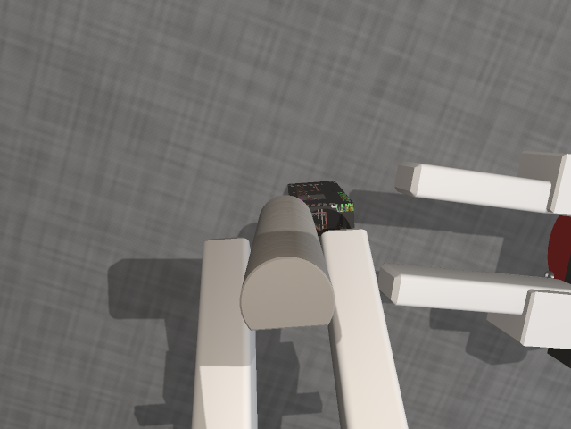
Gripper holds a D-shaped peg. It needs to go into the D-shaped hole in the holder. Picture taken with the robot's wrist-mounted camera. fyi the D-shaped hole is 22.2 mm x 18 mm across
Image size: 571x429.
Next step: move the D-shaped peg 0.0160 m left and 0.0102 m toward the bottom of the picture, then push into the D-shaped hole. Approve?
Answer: Not yet. That move goes the wrong way. Shift the D-shaped peg 0.0160 m right and 0.0102 m toward the bottom of the picture. Then slide it straight in.
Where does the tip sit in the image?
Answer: [285, 221]
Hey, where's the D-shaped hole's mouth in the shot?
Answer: [324, 235]
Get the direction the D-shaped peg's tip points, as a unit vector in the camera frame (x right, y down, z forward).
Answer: [0.00, -0.20, 0.98]
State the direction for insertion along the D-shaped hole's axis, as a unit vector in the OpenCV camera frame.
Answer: [-0.02, -0.22, 0.98]
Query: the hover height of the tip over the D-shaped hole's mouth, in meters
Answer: 0.0181
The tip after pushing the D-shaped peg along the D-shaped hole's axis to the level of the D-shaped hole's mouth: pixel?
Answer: [284, 211]
